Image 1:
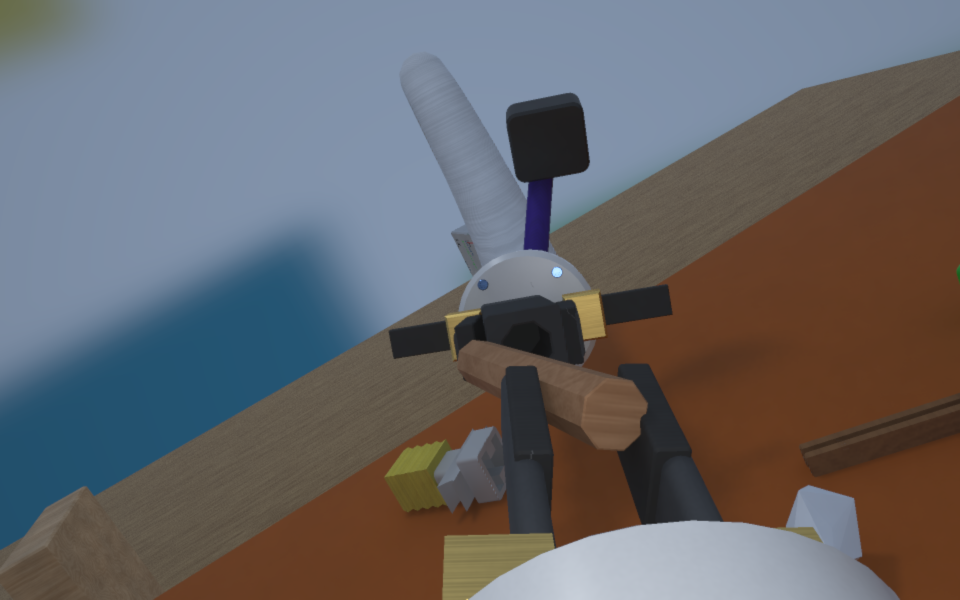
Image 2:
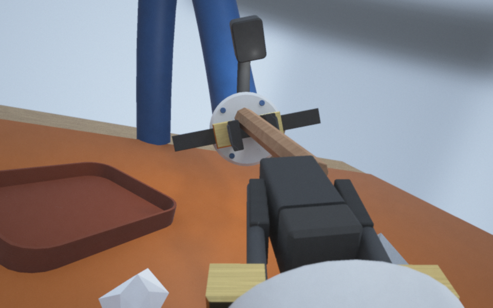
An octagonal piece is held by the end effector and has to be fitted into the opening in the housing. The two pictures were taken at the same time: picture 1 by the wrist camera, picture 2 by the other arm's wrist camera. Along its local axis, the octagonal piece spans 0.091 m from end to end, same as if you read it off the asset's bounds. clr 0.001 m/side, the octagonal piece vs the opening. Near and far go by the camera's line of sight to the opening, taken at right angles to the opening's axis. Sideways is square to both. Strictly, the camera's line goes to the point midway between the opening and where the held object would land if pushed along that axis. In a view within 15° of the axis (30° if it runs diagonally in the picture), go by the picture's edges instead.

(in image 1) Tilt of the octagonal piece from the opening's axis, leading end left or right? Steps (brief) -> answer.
Leading end at [477, 361]
50 mm back along its center line: [534, 383]
If it were straight, that would be at [481, 393]
The difference has a component of 54.4 px right
At about 4.01 px/mm, that's 54.4 / 4.01 = 13.6 mm
Its tail end leans asin(13.6 / 50) = 16° that way, so its leading end points left
Answer: Left

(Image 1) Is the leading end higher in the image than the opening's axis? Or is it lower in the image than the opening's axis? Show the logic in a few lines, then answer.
Leading end at [477, 361], opening at [527, 347]
Gap along the axis ≈ 4.2 mm
Pushed straight in, it lands at [477, 359]
Its miss has a component of 11.9 px down in the image
Scale that way ≈ 3.01 px/mm
Offset = 11.9 / 3.01 = 4.0 mm
Answer: Lower

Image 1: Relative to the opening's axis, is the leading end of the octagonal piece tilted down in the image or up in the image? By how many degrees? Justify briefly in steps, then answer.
Leading end at [477, 361]
50 mm back along its center line: [534, 383]
If it were straight, that would be at [481, 393]
The difference has a component of 8.1 px up in the image
At about 3.98 px/mm, that's 8.1 / 3.98 = 2.0 mm
Its tail end leans asin(2.0 / 50) = 2° that way, so its leading end points down in the image
Answer: Down, 2°
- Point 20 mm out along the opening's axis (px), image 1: [534, 356]
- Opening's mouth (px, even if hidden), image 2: [285, 180]
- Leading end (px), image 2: [316, 175]
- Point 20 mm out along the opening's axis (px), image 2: [276, 160]
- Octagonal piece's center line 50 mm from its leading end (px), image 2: [270, 138]
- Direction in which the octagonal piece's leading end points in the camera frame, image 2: [0.40, 0.40, -0.82]
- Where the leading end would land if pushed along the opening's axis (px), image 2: [319, 179]
